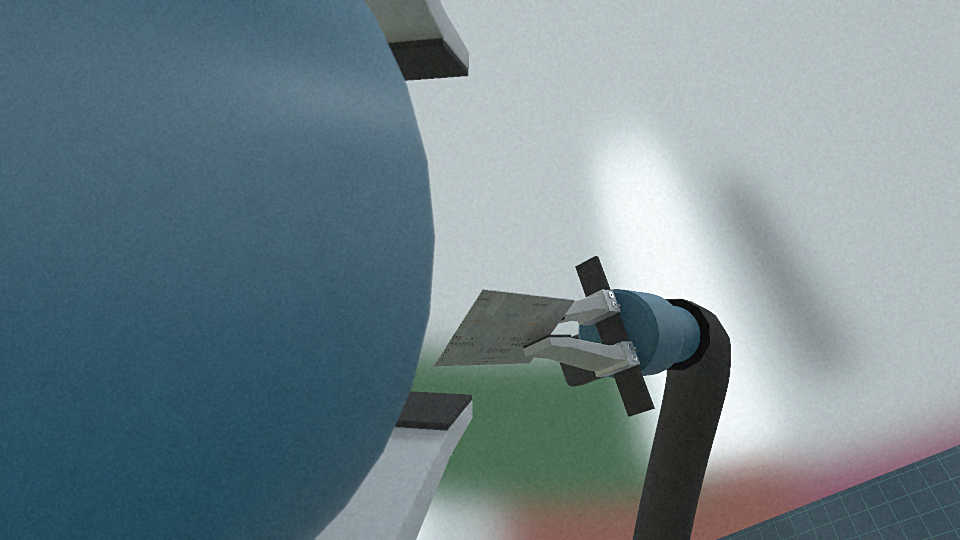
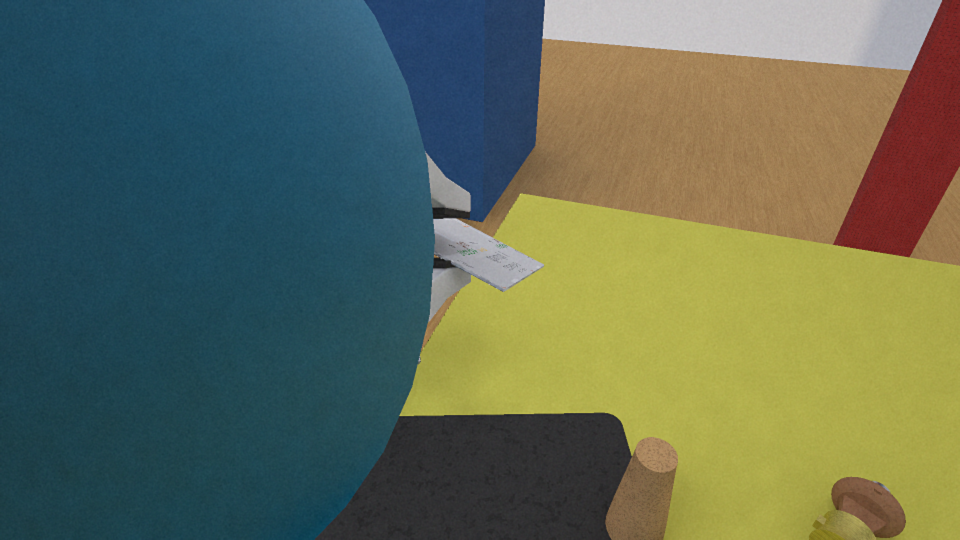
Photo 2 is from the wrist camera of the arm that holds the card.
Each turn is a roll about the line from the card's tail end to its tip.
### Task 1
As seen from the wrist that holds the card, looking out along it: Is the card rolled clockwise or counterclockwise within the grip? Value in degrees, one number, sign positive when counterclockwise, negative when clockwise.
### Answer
-28
